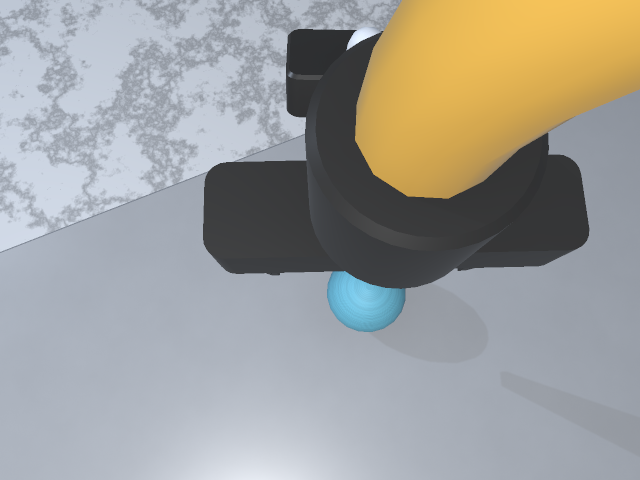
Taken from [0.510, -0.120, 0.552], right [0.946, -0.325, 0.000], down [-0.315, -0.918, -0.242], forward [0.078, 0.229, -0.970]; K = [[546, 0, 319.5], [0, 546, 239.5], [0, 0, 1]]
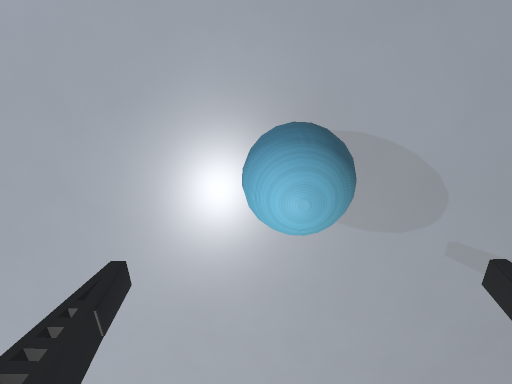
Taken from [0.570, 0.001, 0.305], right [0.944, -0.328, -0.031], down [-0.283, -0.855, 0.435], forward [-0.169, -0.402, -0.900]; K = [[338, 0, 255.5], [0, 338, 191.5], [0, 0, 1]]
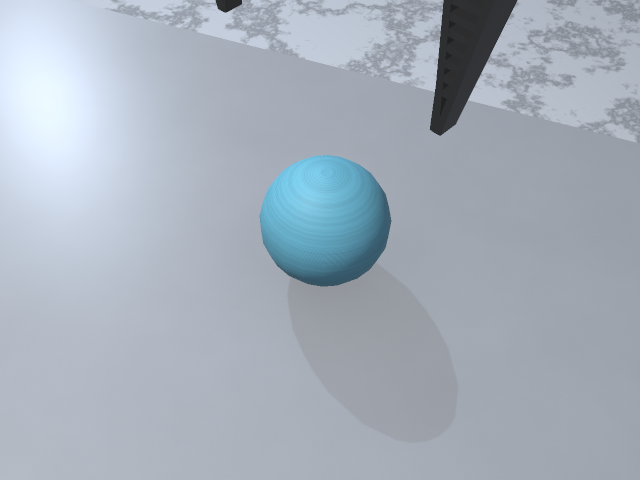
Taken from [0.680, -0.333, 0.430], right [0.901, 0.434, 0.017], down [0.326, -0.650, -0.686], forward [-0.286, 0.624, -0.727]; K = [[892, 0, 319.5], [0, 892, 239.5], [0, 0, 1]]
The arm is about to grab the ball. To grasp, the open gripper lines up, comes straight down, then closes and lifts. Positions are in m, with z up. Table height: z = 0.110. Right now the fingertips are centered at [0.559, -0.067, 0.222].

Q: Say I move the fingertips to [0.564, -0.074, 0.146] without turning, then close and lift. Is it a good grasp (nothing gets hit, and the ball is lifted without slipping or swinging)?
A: Yes.

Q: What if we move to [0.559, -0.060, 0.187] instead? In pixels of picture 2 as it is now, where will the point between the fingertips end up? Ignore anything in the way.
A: [290, 201]

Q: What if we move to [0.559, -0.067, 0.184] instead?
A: [294, 212]

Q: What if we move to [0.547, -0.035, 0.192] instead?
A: [238, 160]

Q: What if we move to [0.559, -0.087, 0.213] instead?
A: [316, 300]

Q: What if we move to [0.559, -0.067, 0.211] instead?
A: [300, 252]

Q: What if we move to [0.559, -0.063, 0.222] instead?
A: [299, 262]

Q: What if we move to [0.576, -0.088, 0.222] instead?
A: [369, 310]

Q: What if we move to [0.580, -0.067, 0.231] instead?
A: [382, 278]
